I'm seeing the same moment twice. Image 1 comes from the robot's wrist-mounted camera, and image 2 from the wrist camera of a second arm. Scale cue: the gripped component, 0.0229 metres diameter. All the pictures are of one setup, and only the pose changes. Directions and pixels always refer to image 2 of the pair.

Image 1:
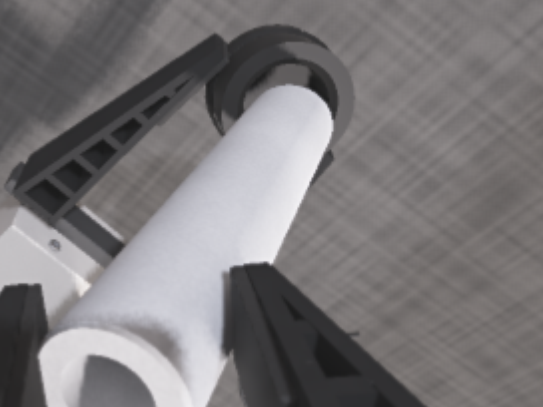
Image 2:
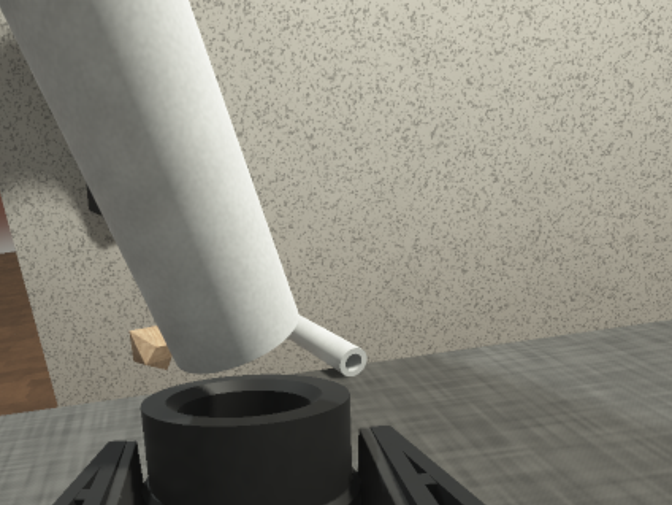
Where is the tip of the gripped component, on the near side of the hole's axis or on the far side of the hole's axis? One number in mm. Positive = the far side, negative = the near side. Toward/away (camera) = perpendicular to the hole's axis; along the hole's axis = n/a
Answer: -3.2

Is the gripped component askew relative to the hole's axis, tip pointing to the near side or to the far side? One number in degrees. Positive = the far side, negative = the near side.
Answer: 18
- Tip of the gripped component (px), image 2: [234, 335]

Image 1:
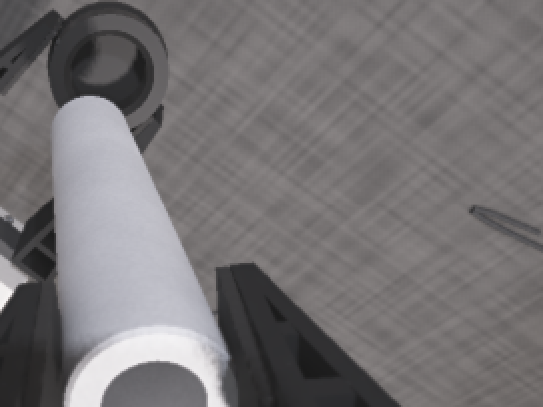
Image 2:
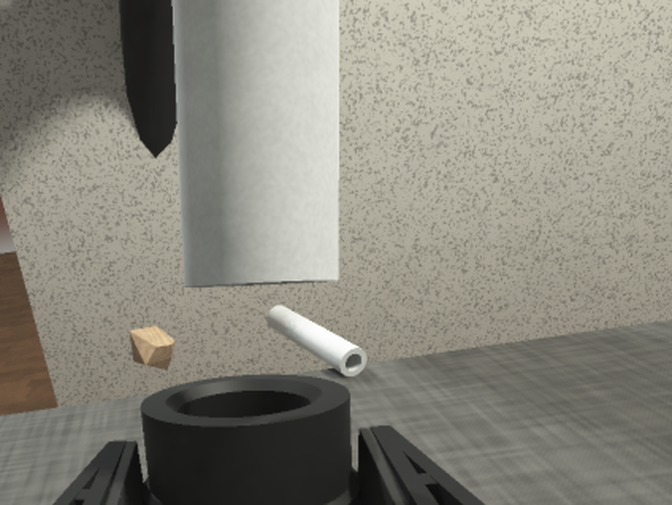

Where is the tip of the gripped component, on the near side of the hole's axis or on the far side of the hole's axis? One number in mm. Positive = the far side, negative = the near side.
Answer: -13.7

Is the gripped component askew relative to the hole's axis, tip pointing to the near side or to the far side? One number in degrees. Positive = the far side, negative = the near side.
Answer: -3
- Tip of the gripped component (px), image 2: [259, 284]
